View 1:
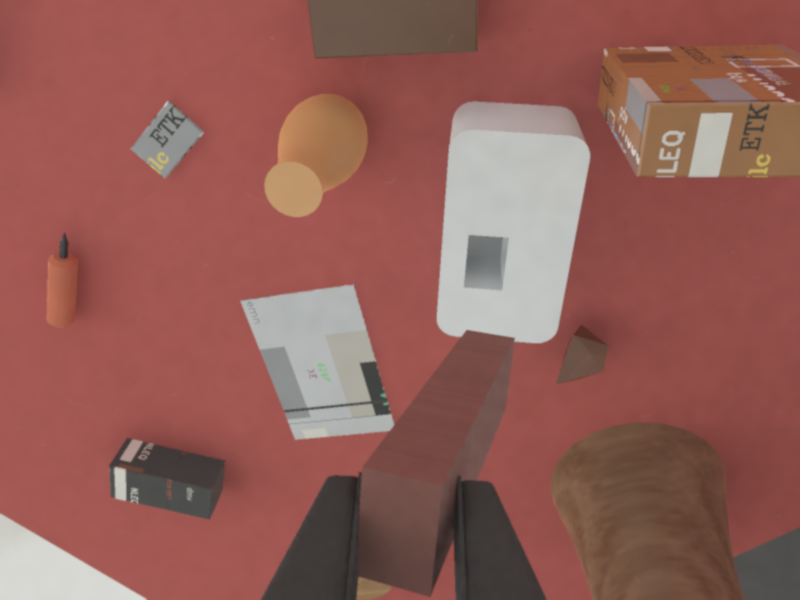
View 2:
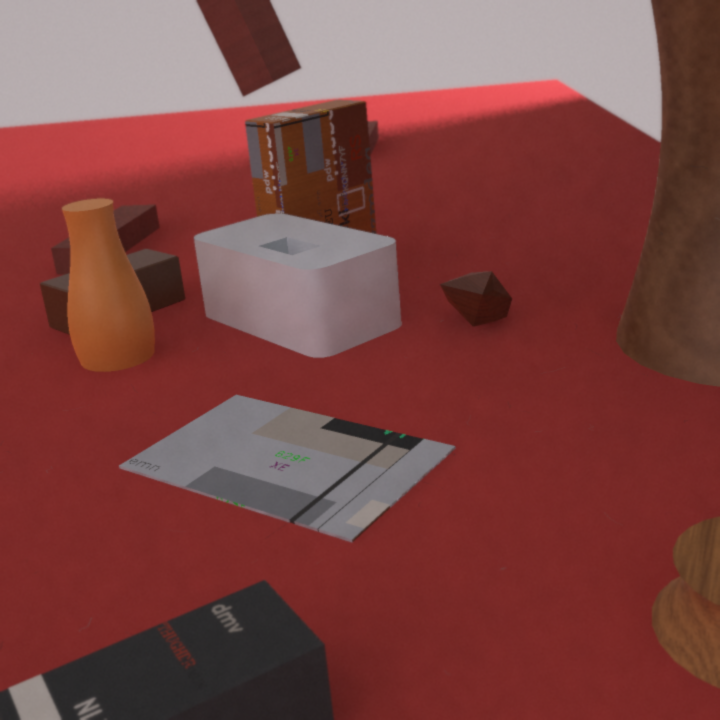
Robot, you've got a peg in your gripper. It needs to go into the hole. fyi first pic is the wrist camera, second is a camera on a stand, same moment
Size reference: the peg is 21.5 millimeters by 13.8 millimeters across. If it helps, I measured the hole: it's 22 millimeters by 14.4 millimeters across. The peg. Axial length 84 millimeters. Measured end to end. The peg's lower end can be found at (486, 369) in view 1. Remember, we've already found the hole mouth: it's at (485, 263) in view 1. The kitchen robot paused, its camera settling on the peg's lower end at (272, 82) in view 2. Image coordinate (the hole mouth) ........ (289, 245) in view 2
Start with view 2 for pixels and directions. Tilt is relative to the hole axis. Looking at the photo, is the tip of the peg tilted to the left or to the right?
To the right.

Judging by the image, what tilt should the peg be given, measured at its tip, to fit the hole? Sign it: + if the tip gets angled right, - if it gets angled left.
-20°

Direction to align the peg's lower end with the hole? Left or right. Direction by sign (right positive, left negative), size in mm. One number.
-0.6

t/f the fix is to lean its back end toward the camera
true

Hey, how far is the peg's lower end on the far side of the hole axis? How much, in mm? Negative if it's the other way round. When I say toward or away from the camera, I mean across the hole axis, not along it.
-0.9

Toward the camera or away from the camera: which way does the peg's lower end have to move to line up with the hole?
Away

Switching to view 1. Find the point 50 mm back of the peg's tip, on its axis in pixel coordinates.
(444, 444)

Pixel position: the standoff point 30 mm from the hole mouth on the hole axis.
(486, 307)

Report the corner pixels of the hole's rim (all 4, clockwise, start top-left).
(468, 234), (509, 237), (502, 290), (463, 287)

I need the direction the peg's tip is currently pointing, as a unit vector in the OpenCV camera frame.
[0.31, -0.23, 0.92]

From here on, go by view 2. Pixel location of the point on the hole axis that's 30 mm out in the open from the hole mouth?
(280, 169)

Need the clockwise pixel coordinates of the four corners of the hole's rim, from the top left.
(257, 246), (286, 237), (321, 245), (292, 255)

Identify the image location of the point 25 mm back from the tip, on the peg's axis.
(240, 16)

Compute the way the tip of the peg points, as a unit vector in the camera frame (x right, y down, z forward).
[0.42, 0.86, 0.29]

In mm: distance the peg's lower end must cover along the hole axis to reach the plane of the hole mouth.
61.7 mm

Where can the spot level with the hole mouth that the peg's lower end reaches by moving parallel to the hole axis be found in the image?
(290, 246)

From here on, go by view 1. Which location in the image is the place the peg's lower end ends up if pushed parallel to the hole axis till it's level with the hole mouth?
(485, 265)
